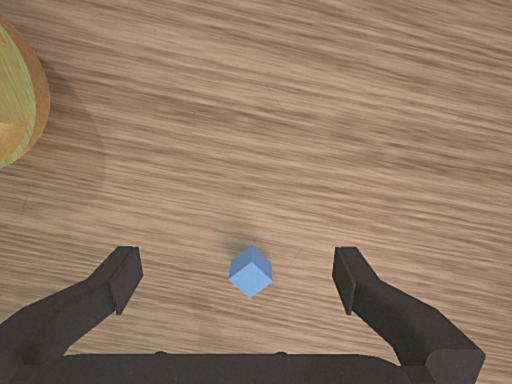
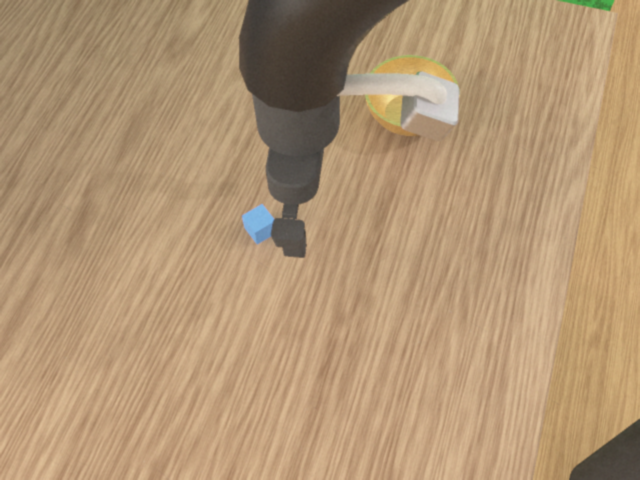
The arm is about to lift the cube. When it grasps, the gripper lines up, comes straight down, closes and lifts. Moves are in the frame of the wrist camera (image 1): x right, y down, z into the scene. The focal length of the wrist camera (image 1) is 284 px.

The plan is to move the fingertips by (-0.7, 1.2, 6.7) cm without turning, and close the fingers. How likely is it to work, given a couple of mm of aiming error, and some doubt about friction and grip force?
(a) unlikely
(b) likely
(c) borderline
c

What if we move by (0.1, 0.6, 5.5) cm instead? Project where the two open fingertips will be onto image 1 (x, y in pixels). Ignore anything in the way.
(174, 250) and (314, 251)

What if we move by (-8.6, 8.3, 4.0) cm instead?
(35, 372) and (186, 372)

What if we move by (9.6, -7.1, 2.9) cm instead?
(313, 135) and (473, 135)

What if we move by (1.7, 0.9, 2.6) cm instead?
(186, 264) and (349, 264)

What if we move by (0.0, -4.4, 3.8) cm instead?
(165, 179) and (317, 179)

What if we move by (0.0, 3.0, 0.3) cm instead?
(143, 315) and (331, 315)

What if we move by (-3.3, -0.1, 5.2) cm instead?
(124, 241) and (266, 241)

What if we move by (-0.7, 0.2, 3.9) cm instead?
(154, 249) and (306, 249)
